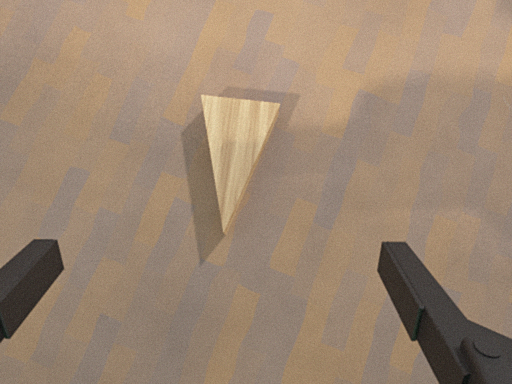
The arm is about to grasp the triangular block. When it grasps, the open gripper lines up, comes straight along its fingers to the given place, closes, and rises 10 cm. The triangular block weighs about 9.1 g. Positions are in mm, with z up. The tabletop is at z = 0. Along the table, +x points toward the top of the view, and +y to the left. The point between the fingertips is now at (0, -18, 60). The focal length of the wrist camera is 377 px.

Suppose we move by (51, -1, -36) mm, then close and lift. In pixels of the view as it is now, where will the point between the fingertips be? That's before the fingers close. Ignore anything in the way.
(232, 132)

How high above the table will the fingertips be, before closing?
24 mm

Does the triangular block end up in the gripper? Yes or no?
No
